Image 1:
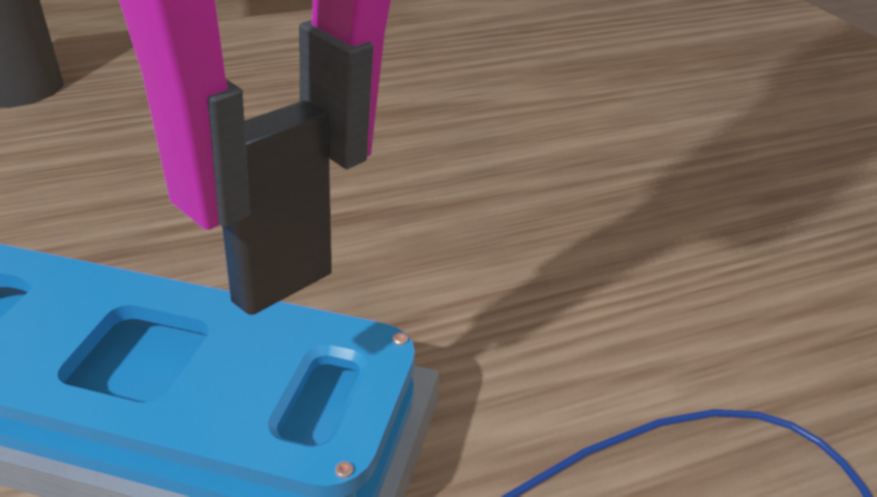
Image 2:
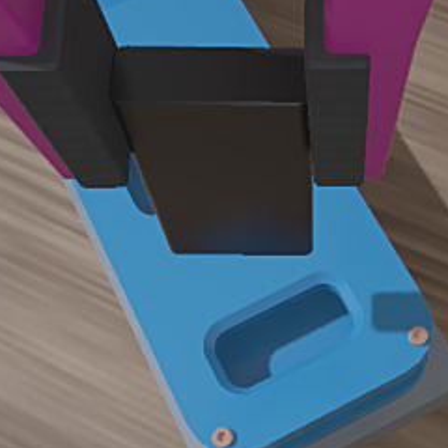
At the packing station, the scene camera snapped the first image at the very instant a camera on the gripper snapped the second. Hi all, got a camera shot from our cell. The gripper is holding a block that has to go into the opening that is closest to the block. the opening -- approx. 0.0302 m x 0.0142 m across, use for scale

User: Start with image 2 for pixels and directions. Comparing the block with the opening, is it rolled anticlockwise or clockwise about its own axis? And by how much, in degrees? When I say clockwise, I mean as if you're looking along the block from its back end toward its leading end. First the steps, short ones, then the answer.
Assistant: Across its leading end, its midline runs from (170, 232) to (313, 233)
Matched to the opening, that would run from (176, 262) to (305, 204)
So it's rolled about 28° clockwise
Answer: clockwise, 28°

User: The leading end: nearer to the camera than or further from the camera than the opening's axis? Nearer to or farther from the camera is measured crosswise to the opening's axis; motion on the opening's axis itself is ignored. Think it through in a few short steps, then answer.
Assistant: Image 2: leading end at (242, 233), opening at (283, 331)
Image 1: leading end at (282, 286), opening at (319, 392)
Let g be the gap along the axis, d the offset away from image 2's camera, and s the offset to the right in image 2
s ≈ -1.5 mm
In image 2 it looks 18.4 mm out along the axis: 0.35 g + 0.94 d + 0.01 s = 18.4
In image 1 it looks 25.6 mm out along the axis: 0.67 g + 0.43 d + 0.61 s = 25.6
Solving: g = 35.5 mm, d = 6.4 mm
Answer: further

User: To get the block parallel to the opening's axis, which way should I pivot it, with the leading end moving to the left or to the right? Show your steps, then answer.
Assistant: Leading end at (242, 233)
30 mm back along its center line: (222, 132)
If it were straight, that would be at (207, 134)
The difference has a component of 14.6 px to the right
At about 7.26 px/mm, that's 14.6 / 7.26 = 2.0 mm
Its back end leans asin(2.0 / 30) = 4° that way, so its leading end points to the left
Answer: right

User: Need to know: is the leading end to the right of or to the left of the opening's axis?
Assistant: left
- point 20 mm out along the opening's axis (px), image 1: (313, 338)
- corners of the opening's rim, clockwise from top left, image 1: (315, 347), (363, 358), (323, 443), (270, 430)
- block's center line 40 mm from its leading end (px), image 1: (272, 132)
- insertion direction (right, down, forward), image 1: [-0.02, 0.79, 0.61]
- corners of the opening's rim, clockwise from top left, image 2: (205, 336), (330, 273), (361, 326), (234, 392)
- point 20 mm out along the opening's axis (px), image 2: (272, 296)
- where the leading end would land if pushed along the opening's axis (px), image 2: (268, 308)
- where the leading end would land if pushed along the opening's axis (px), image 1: (296, 388)
